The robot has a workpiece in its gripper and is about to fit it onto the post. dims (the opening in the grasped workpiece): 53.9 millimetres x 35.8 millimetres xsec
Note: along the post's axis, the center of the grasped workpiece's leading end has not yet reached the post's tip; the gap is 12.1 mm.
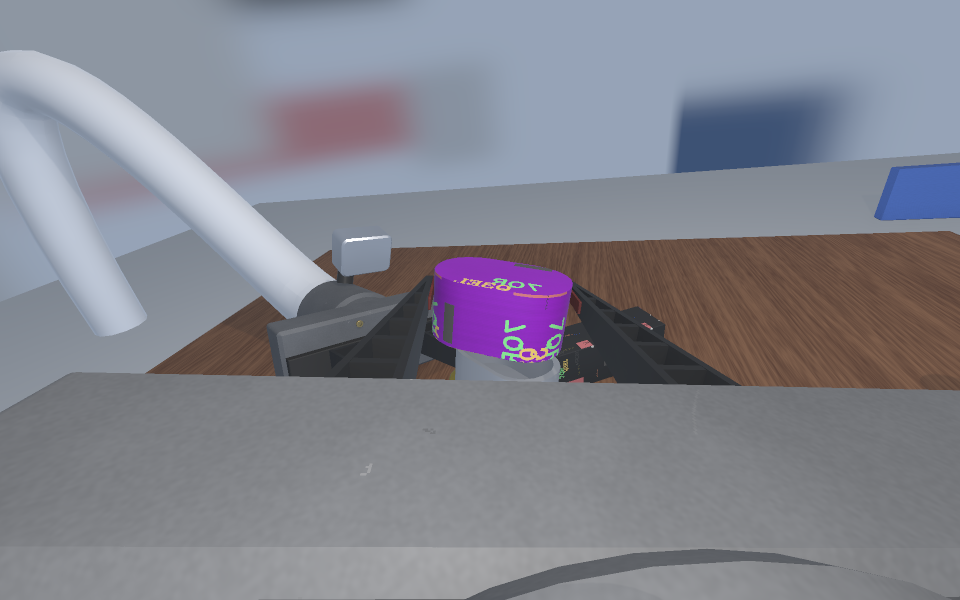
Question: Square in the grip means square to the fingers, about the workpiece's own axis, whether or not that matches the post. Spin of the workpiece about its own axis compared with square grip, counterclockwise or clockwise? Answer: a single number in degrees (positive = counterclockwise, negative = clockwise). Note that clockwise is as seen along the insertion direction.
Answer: -18

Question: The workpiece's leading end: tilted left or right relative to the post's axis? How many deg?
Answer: left, 2°

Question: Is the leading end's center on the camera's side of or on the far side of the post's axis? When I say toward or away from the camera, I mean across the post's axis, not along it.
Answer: camera's side

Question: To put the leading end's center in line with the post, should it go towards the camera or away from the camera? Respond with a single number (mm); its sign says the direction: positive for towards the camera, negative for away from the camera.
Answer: -5.9

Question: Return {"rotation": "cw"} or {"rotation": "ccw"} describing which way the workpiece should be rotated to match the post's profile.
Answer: {"rotation": "cw"}

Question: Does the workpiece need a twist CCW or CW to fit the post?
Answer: It needs a 32° twist CW.
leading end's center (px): [496, 335]
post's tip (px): [506, 353]
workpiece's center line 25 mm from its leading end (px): [502, 283]
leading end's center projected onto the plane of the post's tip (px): [494, 358]
